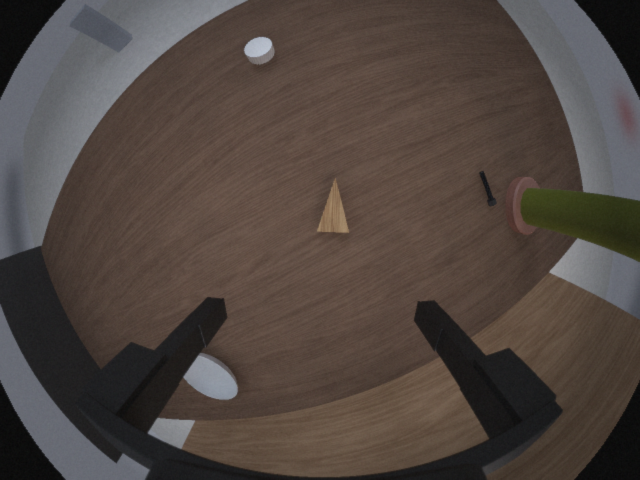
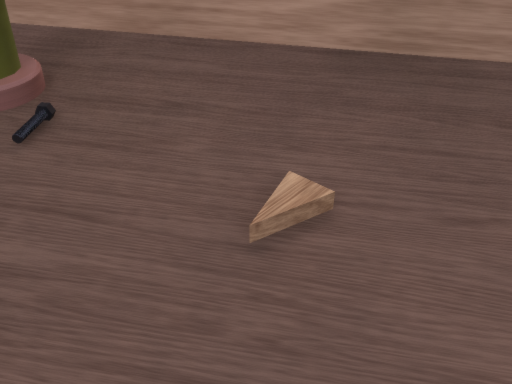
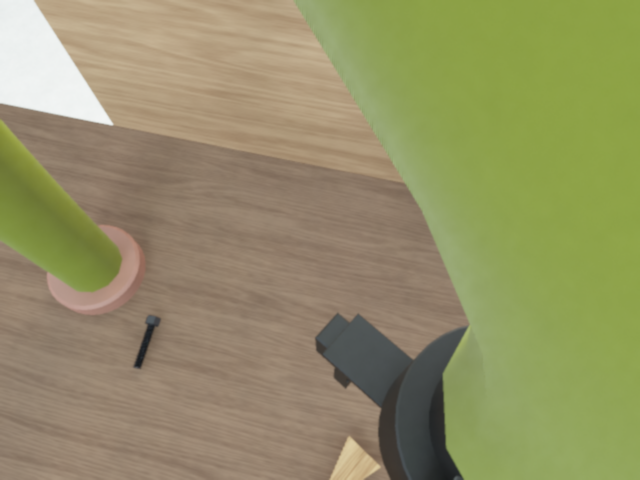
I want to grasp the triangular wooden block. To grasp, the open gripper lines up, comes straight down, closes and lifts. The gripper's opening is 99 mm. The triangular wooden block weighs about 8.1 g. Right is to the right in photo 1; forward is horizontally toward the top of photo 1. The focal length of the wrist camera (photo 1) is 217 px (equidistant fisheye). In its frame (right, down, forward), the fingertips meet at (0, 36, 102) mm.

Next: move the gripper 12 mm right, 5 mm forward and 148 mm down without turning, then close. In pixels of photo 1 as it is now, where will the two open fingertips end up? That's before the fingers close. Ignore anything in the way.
(289, 240) and (375, 241)

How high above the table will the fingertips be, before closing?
6 mm

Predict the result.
The fingers miss it, and close on air.

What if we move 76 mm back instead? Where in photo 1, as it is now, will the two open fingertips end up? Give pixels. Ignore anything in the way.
(249, 397) and (391, 399)

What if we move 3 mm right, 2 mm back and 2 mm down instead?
(233, 310) and (419, 311)

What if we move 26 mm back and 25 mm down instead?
(247, 323) and (394, 325)

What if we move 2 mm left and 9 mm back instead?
(226, 322) and (409, 325)
